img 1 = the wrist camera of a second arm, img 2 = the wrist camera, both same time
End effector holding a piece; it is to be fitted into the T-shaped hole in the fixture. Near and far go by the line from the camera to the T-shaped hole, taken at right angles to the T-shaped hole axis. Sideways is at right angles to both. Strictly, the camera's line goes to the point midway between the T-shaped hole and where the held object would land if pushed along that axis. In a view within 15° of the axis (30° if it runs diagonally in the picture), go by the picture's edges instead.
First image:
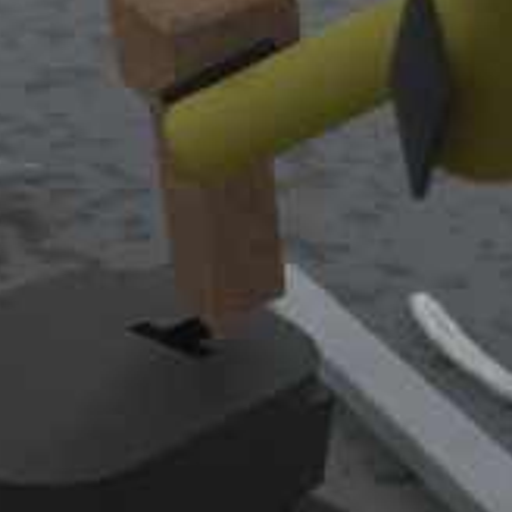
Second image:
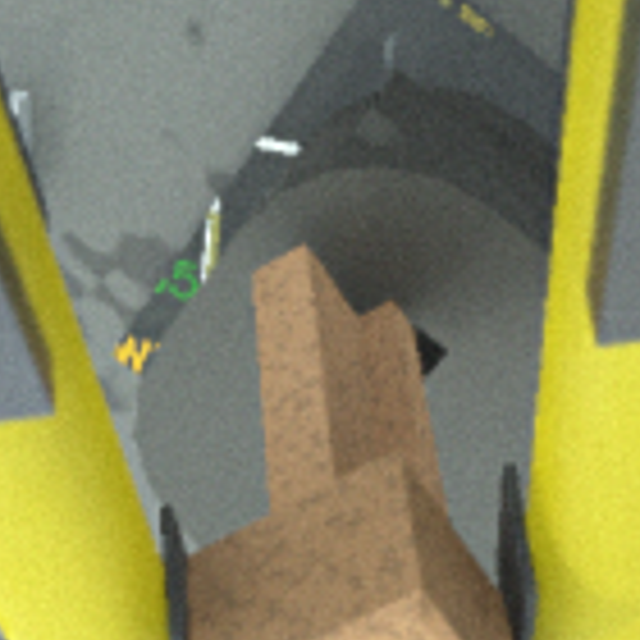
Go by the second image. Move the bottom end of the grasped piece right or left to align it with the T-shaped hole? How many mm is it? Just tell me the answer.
right, 5.1 mm
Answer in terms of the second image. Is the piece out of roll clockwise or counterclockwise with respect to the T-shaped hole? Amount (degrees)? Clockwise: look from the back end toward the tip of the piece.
clockwise, 25 degrees
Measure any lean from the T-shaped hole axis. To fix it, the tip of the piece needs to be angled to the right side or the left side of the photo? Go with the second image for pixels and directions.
It needs to be angled to the right side.
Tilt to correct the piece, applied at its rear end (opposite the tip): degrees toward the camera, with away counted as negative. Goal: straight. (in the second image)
4°
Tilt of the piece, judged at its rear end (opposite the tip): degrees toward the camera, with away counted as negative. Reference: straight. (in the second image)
-4°
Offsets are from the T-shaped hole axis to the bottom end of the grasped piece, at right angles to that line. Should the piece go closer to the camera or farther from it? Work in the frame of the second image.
Farther
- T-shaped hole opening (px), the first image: (191, 331)
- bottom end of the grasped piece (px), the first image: (238, 302)
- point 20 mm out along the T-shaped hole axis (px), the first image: (204, 209)
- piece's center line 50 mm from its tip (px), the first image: (202, 16)
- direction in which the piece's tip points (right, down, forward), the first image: [0.16, 0.83, 0.54]
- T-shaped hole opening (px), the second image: (350, 359)
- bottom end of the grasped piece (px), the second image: (316, 311)
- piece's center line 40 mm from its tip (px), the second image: (350, 589)
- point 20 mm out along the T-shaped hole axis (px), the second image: (310, 444)
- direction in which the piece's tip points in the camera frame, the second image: [-0.07, -0.71, 0.70]
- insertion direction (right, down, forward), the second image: [0.20, -0.54, 0.82]
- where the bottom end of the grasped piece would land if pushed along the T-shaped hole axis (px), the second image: (325, 293)
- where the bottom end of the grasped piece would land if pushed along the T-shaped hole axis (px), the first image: (234, 329)
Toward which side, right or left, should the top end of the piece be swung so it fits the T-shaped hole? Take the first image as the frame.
right
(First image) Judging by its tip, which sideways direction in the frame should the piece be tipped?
Left
